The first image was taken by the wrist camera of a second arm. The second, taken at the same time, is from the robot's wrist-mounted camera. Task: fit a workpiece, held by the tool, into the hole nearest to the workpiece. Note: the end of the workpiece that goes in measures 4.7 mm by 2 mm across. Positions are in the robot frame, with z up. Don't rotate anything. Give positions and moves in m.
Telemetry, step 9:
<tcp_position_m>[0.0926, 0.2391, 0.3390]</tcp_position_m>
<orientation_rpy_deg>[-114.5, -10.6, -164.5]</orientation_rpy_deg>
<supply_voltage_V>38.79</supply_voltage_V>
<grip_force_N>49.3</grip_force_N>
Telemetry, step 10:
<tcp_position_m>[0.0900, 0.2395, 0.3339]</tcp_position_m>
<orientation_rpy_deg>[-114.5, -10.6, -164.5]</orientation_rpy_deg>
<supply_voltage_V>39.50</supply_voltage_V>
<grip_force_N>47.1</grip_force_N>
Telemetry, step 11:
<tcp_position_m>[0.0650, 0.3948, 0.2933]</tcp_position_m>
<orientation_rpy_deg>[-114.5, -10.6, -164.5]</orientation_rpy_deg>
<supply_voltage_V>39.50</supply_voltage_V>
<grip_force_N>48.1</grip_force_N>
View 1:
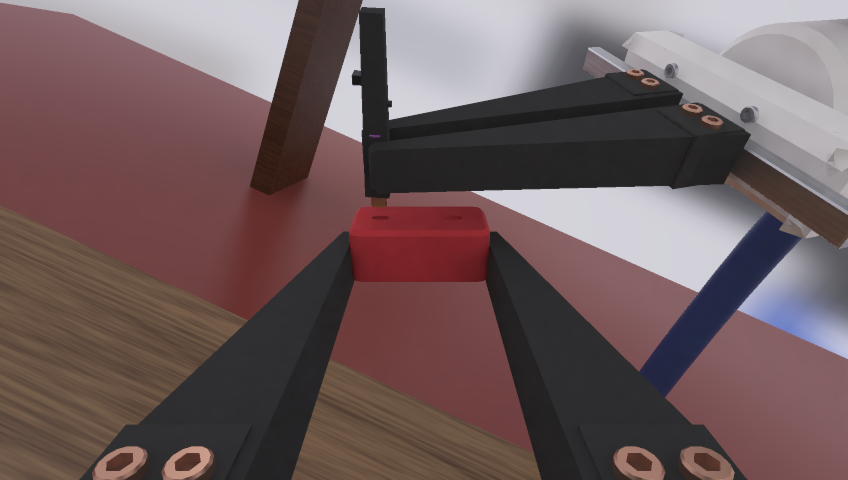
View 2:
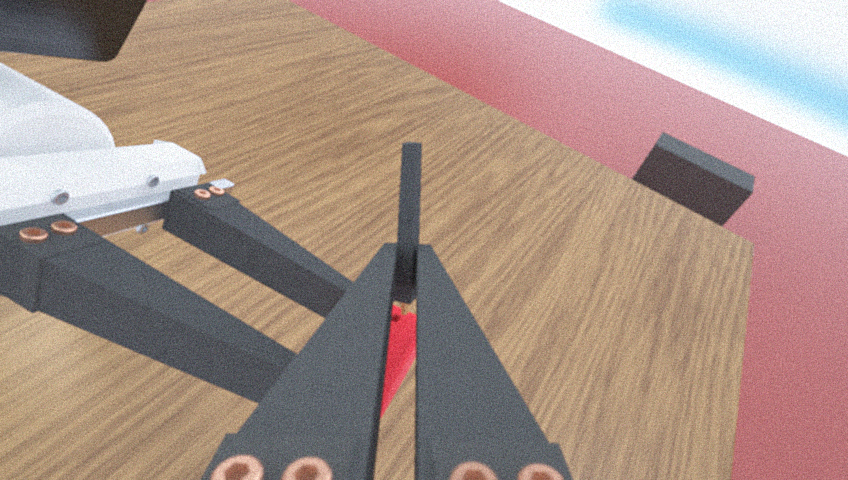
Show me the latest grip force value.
48.1 N

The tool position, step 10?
[0.0900, 0.2395, 0.3339]
